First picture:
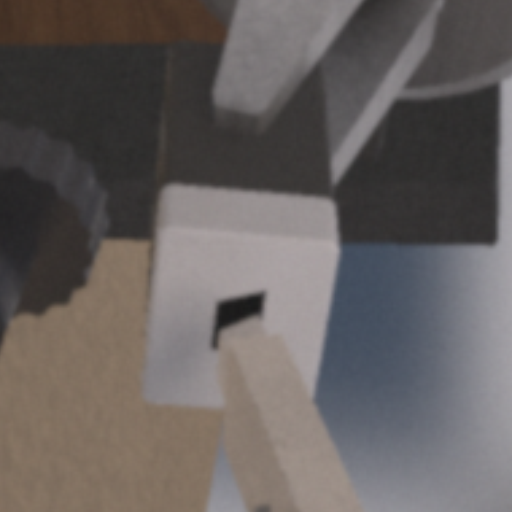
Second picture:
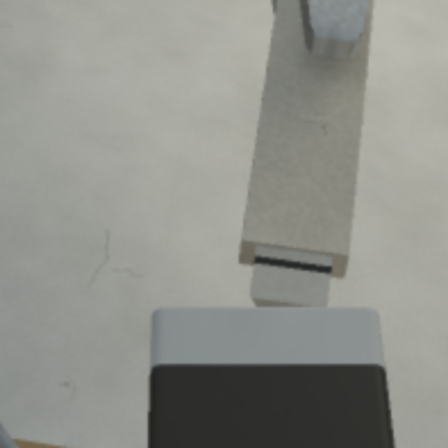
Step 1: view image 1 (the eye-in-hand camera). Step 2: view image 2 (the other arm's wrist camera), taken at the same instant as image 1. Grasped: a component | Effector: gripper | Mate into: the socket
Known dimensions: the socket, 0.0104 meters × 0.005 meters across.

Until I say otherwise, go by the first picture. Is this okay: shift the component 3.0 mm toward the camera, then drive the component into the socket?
No. That move goes the wrong way. Tilt the component's tail end 13° left and 7° away from the camera, pivoting on its tip. Roll it 3° clockwise, as seen from its tail end. Move the component 3.0 mm away from the camera. Then push it straight in.
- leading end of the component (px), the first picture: (236, 352)
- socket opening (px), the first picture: (237, 326)
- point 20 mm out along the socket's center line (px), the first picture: (237, 461)
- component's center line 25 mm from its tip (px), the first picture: (300, 507)
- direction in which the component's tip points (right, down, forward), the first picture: [-0.22, -0.40, 0.89]
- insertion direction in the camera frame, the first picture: [0.00, -0.52, 0.86]
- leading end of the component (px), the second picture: (286, 311)
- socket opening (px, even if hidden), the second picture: (263, 361)
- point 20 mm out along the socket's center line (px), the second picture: (257, 229)
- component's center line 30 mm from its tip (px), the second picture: (312, 101)
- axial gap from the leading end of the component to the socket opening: 7.6 mm
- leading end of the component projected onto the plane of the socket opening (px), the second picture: (289, 364)
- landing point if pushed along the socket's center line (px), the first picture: (236, 304)
